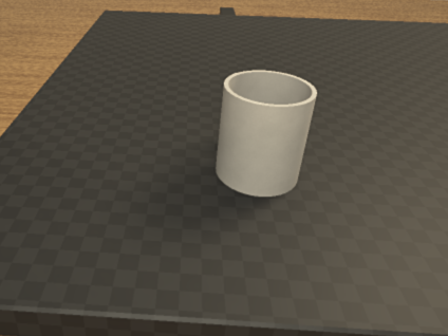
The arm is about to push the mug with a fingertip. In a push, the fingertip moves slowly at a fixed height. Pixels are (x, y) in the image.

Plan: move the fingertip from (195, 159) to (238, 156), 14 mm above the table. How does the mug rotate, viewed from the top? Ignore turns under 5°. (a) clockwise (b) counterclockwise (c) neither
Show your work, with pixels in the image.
In the image, it goes mostly right.
The center of mass is at (258, 134). Projected to the push's height, it's at (255, 154).
The push's line passes through the center of mass.
Pushing right, through the center of mass, slides it with almost no turn.
Answer: c
